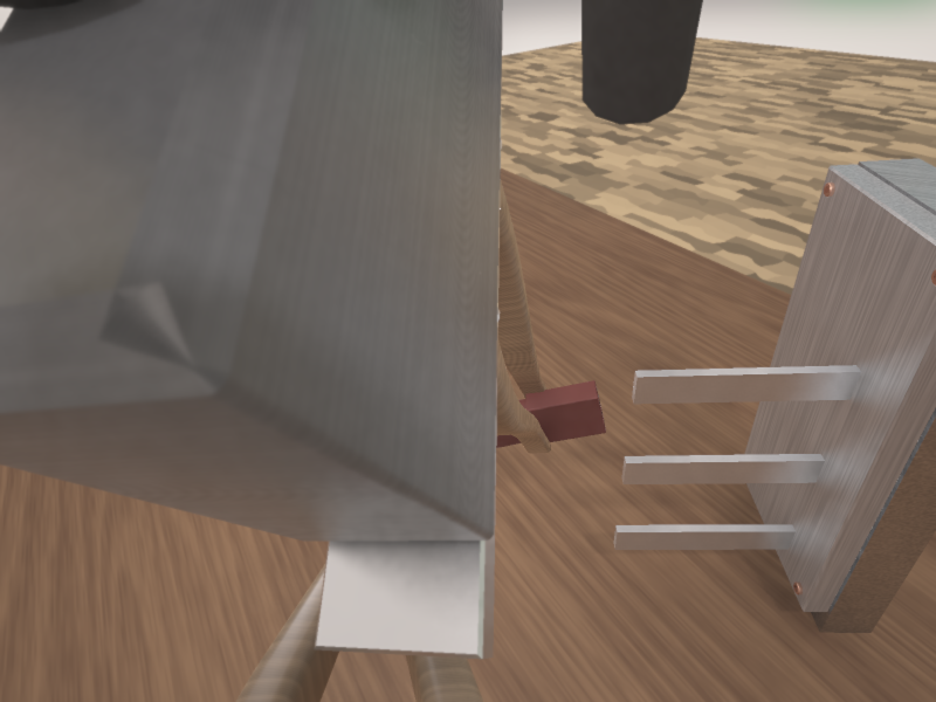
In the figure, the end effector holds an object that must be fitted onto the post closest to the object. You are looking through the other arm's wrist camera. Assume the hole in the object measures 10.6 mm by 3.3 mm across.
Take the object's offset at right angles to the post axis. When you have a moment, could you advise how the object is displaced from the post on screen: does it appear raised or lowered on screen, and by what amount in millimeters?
Lowered, 5.6 mm
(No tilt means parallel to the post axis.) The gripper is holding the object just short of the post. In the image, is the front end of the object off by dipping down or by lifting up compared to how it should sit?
up
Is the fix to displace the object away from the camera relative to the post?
No
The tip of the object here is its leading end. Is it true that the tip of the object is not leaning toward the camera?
No
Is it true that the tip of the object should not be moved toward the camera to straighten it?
Yes
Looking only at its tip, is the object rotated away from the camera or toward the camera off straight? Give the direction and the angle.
Toward the camera, 9.4°
